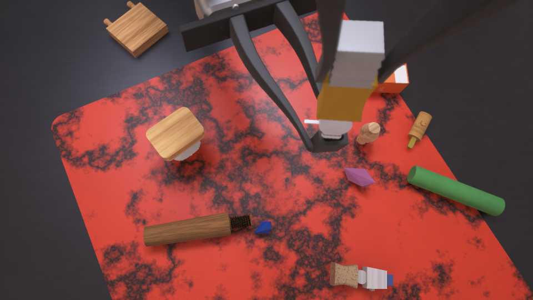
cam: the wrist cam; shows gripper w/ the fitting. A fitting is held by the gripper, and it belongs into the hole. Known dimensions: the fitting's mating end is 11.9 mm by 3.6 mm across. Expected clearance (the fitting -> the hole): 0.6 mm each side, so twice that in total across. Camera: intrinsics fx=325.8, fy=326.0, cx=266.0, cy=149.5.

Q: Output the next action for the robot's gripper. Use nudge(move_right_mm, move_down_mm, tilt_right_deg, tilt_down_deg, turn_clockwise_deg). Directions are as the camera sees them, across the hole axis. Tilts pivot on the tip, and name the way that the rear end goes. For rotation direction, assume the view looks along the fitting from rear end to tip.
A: nudge(2.2, 0.2, 7, 12, -11)
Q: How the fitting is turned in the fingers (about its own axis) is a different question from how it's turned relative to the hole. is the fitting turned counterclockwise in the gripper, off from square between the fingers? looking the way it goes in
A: no
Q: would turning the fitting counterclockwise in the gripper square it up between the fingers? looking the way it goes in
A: yes
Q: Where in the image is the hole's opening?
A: x=333, y=137
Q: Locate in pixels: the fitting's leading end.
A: x=331, y=135
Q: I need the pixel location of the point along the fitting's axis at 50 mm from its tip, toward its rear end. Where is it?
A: x=344, y=89
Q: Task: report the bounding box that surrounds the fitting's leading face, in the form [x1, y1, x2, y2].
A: [322, 132, 340, 138]
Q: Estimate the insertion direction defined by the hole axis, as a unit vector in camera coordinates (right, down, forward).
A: [-0.08, 0.19, 0.98]
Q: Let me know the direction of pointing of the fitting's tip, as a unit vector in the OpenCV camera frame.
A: [0.05, 0.39, 0.92]
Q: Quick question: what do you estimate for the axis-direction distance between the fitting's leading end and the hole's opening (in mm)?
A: 3 mm
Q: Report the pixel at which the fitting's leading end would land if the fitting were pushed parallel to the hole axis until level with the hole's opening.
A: x=330, y=136
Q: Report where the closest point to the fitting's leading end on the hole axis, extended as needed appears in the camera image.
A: x=334, y=136
